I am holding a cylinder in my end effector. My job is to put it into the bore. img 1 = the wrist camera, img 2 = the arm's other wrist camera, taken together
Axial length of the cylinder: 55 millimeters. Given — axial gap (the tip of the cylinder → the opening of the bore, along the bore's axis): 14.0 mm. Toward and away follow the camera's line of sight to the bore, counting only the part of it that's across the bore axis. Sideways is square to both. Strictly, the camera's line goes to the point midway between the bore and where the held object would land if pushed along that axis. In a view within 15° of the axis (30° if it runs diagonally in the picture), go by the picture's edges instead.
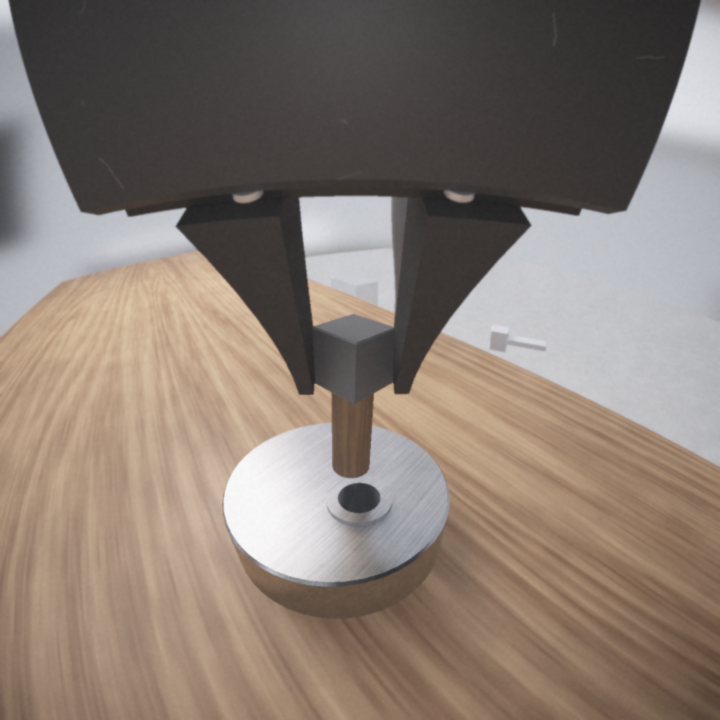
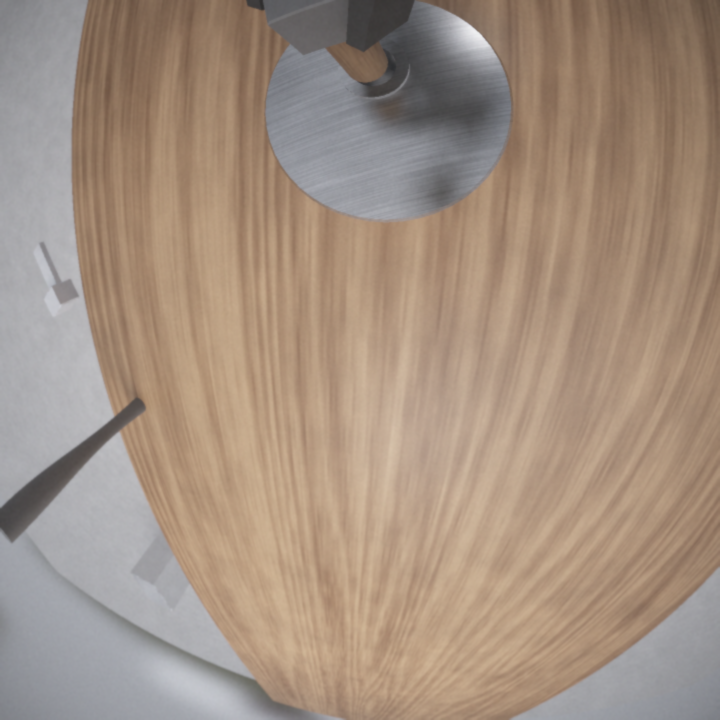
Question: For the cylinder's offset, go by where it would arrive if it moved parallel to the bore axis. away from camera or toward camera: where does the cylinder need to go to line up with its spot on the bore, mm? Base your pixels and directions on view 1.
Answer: toward camera, 4 mm
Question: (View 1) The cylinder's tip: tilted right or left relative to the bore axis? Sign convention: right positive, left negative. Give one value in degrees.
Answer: -3
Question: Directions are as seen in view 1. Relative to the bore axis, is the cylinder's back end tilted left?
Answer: no
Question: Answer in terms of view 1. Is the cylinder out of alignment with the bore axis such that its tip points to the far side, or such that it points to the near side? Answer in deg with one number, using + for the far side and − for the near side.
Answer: 0
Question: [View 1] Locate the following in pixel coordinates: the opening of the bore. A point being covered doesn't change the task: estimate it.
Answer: (359, 497)
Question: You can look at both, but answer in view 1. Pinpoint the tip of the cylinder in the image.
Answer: (350, 465)
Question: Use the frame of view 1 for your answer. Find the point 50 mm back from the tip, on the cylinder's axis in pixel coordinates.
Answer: (354, 342)
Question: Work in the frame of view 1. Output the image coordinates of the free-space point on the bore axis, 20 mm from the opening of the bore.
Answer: (358, 459)
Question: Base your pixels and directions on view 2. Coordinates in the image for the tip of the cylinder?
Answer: (366, 64)
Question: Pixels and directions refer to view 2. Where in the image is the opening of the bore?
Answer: (372, 66)
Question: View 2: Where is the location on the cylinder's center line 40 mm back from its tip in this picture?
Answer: (327, 8)
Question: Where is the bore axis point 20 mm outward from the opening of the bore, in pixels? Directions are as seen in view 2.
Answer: (361, 46)
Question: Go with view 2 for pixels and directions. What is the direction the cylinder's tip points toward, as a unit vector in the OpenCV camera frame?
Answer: [0.24, -0.39, 0.89]
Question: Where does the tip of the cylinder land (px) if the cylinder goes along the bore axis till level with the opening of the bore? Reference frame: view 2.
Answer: (373, 76)
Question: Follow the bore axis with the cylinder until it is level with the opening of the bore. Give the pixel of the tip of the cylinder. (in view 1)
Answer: (351, 491)
